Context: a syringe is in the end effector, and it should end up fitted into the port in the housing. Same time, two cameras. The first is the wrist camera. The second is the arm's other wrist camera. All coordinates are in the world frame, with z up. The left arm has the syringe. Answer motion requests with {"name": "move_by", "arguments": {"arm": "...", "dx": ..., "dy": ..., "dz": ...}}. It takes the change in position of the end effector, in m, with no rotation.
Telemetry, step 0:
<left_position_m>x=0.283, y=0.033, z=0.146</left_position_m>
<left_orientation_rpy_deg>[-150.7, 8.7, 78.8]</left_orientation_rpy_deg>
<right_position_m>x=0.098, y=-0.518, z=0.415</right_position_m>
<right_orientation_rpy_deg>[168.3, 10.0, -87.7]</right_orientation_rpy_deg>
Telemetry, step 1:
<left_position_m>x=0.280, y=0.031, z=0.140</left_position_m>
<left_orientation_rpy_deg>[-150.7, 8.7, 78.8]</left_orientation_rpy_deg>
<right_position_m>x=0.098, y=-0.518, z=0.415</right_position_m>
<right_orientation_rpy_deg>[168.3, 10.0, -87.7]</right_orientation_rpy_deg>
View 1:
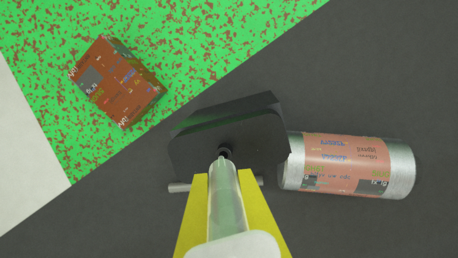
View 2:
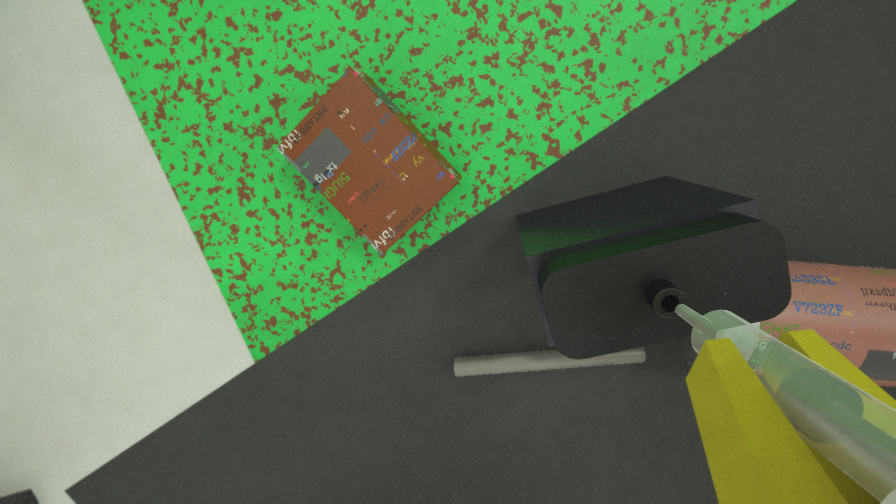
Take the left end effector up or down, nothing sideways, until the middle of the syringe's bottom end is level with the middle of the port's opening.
{"name": "move_by", "arguments": {"arm": "left", "dx": 0.000, "dy": 0.000, "dz": -0.008}}
